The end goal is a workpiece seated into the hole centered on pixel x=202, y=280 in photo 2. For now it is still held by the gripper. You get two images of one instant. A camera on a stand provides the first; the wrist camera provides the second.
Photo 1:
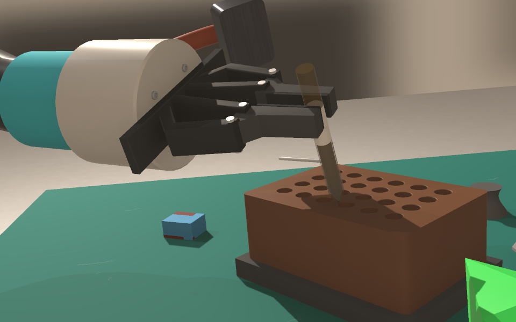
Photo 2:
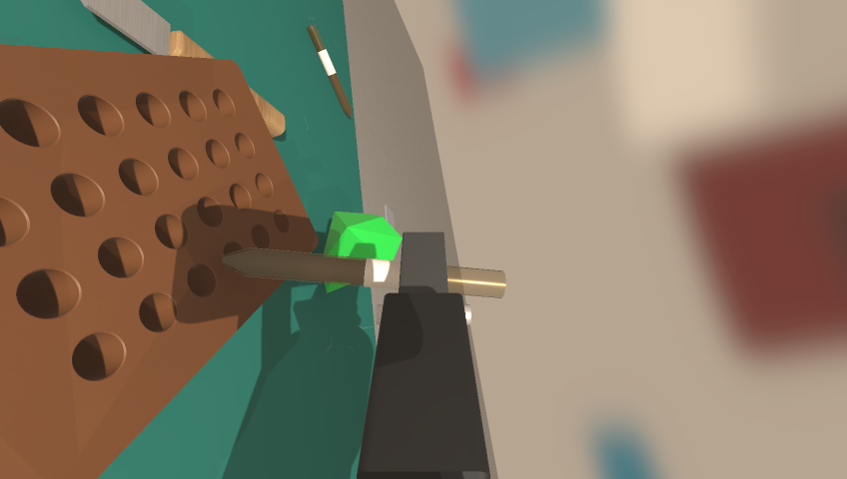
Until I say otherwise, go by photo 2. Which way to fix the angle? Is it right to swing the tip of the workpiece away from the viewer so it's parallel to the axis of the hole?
Yes
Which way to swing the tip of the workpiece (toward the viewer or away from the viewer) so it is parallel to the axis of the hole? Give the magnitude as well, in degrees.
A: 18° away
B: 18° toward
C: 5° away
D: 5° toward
A
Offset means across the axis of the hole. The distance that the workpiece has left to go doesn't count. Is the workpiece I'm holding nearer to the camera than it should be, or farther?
It's farther than it should be.
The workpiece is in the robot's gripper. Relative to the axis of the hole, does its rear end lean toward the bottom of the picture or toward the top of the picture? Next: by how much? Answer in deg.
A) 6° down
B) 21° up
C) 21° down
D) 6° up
C
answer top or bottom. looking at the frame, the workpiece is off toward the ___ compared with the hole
top
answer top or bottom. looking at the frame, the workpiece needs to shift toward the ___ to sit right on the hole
bottom
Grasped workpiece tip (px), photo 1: (338, 200)
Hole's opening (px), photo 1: (324, 199)
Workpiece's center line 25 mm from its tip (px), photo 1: (330, 170)
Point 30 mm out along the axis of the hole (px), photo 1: (321, 152)
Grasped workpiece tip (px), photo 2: (220, 259)
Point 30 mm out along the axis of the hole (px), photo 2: (284, 259)
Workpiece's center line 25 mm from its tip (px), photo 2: (297, 266)
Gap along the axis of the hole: 0.6 mm
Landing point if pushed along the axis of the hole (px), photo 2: (219, 259)
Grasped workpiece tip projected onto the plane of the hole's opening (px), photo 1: (338, 201)
